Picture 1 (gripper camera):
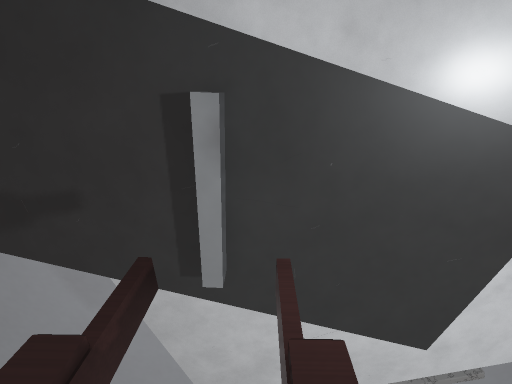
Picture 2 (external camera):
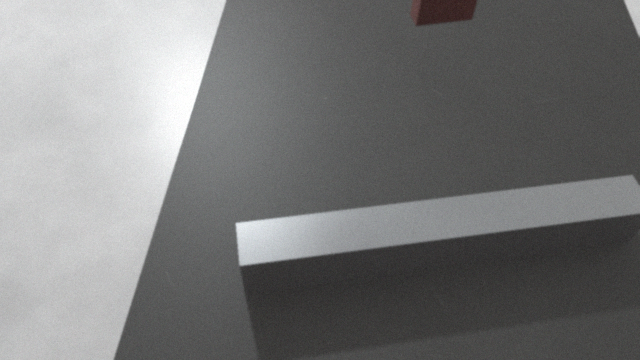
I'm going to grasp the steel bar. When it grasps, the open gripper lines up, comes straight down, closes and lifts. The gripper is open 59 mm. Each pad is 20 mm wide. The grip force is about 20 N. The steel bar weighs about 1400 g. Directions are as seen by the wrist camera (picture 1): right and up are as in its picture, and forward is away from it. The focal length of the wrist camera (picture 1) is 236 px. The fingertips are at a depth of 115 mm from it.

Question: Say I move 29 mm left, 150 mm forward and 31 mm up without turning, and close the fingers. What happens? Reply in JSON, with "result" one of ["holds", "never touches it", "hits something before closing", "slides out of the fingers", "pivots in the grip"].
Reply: {"result": "holds"}

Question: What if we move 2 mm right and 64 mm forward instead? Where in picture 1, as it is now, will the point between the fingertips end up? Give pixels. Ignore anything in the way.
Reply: (231, 244)

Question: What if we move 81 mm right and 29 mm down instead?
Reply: (380, 332)

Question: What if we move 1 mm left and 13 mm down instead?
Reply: (214, 299)

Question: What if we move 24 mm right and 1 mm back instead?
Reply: (265, 274)
